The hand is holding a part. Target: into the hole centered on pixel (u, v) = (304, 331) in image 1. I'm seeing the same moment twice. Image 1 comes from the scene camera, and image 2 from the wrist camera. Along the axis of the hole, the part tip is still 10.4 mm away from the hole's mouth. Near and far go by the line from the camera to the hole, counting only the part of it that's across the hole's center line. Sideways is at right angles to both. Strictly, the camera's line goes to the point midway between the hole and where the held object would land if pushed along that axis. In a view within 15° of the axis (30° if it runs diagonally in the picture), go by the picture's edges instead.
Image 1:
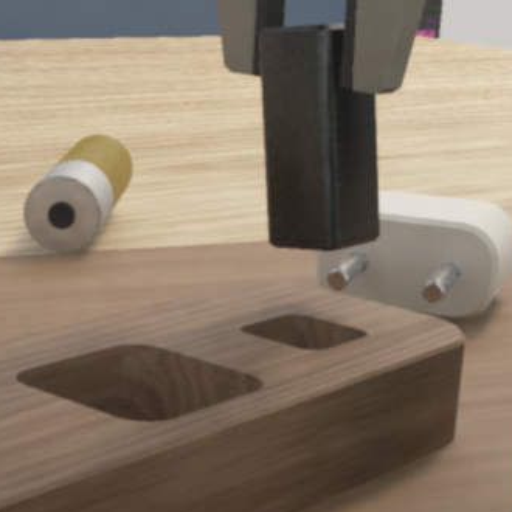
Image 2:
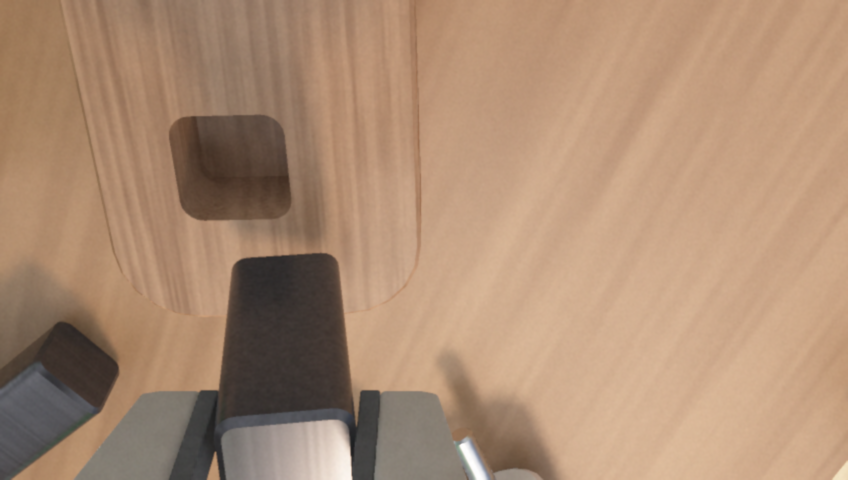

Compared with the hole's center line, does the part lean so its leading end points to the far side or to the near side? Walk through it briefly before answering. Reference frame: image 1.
If it were straight, the part would be seen about 78° from end-on
It's seen about 82° from end-on
Its rear end leans 82 - 78 = 4° to the far side, so its leading end points to the near side
Final answer: Near side

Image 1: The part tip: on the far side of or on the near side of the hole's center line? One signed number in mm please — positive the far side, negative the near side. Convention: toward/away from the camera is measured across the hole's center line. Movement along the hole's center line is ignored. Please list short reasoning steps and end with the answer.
Image 1: leading end at (324, 243), hole at (304, 331)
Image 2: leading end at (288, 298), hole at (231, 169)
Let g be the gap along the axis, d the offset away from image 1's camera, and s the offset to the right in image 1
s ≈ 2.1 mm
In image 1 it looks 14.6 mm out along the axis: 0.96 g + 0.27 d = 14.6
In image 2 it looks 14.1 mm across the axis (right is positive): 0.9 d - 0.43 s = 14.1
Solving: g = 10.5 mm, d = 16.7 mm
Final answer: 16.7

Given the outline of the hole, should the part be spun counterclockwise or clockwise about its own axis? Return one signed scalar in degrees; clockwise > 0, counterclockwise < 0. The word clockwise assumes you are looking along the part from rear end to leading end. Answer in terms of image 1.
-1

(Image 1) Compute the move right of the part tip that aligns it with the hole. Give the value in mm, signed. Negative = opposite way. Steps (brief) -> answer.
Leading end at (324, 243), hole at (304, 331)
Gap along the axis ≈ 10.4 mm
Pushed straight in, it lands at (319, 305)
Its miss has a component of 13.3 px right
Scale that way ≈ 6.25 px/mm
Offset = 13.3 / 6.25 = 2.1 mm
Final answer: -2.1
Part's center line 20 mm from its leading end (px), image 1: (319, 120)
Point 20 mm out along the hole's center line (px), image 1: (314, 204)
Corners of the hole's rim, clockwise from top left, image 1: (232, 329), (294, 312), (375, 333), (315, 352)
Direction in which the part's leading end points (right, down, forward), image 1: [0.06, 0.97, 0.23]
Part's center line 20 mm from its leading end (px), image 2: (288, 385)
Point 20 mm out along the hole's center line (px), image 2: (200, 237)
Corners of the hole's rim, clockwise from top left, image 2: (165, 116), (282, 114), (293, 218), (183, 221)
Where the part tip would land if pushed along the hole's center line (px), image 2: (297, 260)
